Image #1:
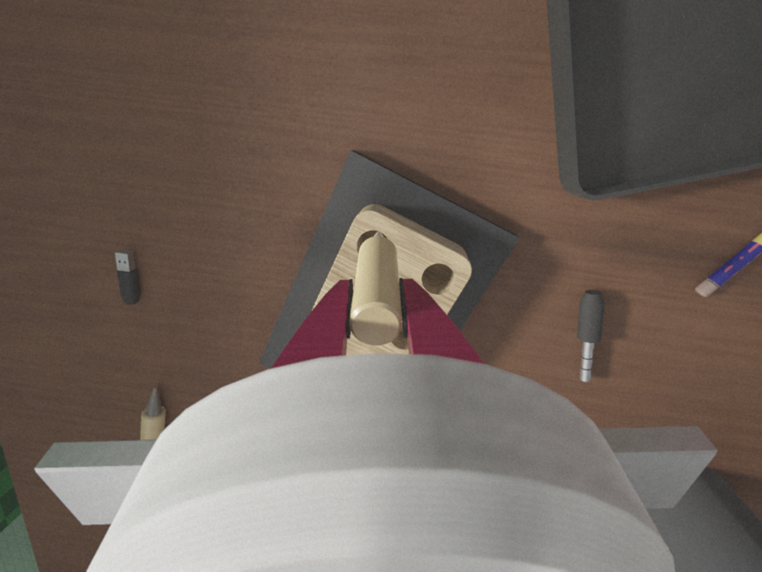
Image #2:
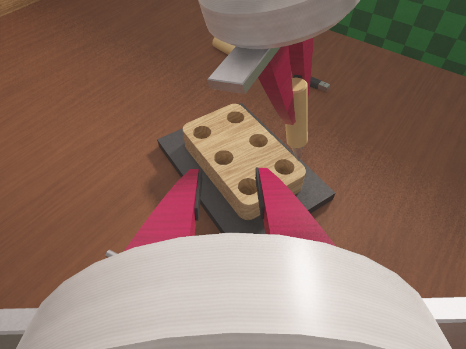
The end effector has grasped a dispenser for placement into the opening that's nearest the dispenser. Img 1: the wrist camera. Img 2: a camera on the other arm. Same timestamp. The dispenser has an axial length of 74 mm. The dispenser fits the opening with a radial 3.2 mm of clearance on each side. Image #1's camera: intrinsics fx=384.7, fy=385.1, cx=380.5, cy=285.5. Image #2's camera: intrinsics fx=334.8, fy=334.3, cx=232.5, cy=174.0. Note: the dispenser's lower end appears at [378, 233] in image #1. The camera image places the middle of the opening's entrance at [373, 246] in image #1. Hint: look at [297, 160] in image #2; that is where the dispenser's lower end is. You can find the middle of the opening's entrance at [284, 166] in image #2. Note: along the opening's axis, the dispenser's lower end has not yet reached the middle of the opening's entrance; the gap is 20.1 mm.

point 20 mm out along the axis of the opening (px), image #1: [368, 257]
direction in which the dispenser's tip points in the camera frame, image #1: [0.01, -0.49, 0.87]
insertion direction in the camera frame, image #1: [0.09, -0.34, 0.93]
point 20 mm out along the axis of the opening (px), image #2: [287, 151]
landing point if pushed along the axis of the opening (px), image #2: [294, 175]
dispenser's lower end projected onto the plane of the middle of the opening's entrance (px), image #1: [382, 224]
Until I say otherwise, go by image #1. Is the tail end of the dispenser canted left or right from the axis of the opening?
right
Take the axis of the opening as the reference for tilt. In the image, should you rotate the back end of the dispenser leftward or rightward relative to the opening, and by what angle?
Leftward, 5°
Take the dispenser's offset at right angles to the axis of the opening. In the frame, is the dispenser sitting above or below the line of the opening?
Above
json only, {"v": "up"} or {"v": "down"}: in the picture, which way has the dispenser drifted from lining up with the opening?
{"v": "up"}
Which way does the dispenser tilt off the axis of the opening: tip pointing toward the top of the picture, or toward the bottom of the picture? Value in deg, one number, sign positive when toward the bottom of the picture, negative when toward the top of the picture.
-9
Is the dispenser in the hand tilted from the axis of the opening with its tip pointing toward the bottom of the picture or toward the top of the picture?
up
